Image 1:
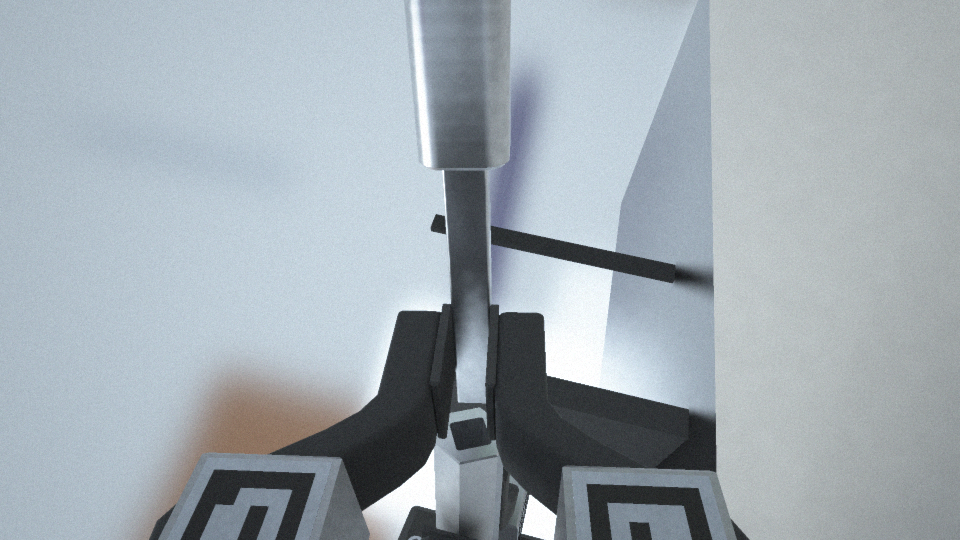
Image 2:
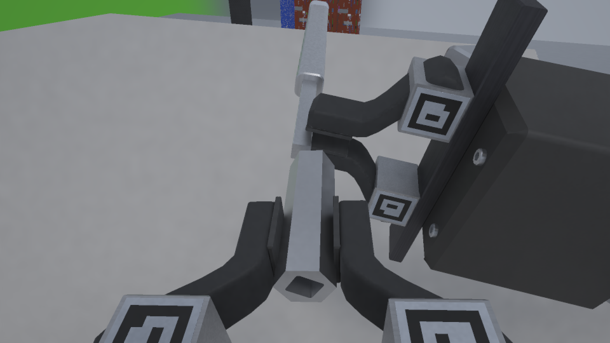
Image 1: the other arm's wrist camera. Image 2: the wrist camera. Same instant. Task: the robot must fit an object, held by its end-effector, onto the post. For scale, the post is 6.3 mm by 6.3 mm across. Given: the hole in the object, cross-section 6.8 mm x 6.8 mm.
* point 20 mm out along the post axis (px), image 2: [295, 195]
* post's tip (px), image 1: [475, 390]
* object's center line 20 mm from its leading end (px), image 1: [469, 499]

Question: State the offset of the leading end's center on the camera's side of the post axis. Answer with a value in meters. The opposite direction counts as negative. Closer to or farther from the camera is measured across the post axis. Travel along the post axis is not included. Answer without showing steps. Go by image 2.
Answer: 0.001

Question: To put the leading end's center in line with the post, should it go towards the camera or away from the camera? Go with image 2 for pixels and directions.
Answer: away
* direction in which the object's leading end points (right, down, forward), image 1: [0.02, -0.85, -0.53]
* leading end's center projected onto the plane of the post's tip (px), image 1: [468, 406]

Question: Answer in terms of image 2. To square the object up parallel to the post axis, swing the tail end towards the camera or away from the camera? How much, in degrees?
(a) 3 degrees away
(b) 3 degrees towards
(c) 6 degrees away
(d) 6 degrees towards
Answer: a

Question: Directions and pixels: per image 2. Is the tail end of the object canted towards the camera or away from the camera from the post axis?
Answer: towards

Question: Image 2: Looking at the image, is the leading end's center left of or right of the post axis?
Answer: right
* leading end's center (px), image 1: [470, 433]
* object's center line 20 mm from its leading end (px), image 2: [309, 210]
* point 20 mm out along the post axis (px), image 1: [478, 460]
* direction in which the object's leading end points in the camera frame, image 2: [0.06, -0.63, 0.77]
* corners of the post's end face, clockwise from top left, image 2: [292, 143], [311, 146], [308, 160], [290, 158]
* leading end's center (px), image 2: [312, 165]
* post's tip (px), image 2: [300, 152]

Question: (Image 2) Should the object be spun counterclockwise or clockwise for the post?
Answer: Counterclockwise
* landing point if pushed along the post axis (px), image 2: [313, 151]
